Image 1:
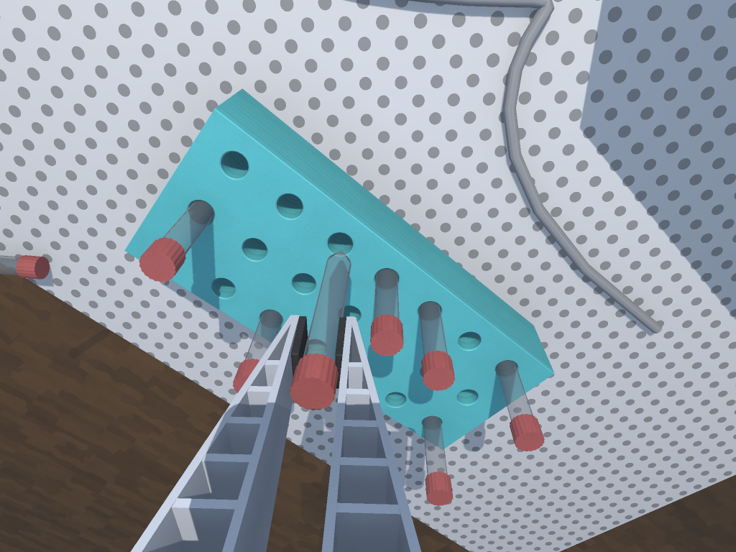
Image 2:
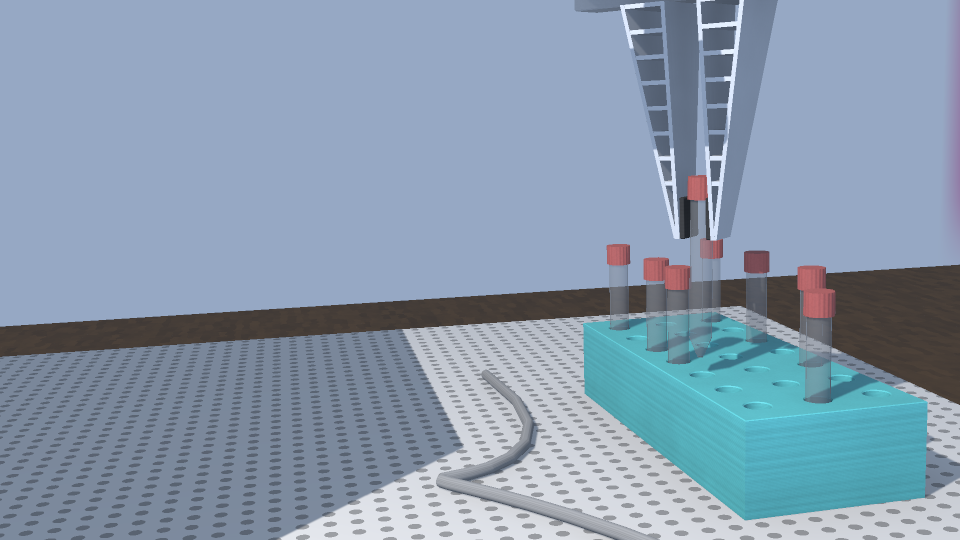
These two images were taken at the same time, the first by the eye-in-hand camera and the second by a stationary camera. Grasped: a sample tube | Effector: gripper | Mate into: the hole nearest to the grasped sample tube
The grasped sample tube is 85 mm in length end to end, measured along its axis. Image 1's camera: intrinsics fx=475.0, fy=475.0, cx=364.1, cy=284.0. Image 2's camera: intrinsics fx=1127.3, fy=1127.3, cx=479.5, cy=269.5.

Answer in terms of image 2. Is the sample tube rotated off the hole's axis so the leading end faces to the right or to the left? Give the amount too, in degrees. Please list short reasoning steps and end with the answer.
Leading end at [700, 356]
50 mm back along its center line: [701, 252]
If it were straight, that would be at [700, 252]
The difference has a component of 1.4 px to the right
At about 2.19 px/mm, that's 1.4 / 2.19 = 0.6 mm
Its back end leans asin(0.6 / 50) = 1° that way, so its leading end points to the left
So: Left, 1 degree
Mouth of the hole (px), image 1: [340, 244]
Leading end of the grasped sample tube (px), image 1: [340, 253]
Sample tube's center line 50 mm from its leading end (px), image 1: [327, 321]
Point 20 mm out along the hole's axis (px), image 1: [336, 266]
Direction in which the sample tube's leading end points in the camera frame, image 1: [0.05, -0.53, 0.85]
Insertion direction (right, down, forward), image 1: [0.04, -0.53, 0.85]
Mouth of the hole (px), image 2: [702, 374]
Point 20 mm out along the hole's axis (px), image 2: [702, 333]
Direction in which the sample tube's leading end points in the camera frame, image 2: [0.02, 0.99, 0.17]
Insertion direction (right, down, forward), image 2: [0.03, 0.99, 0.16]
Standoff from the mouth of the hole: 8.4 mm
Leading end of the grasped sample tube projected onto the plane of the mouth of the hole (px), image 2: [700, 374]
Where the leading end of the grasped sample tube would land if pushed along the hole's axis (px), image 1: [342, 244]
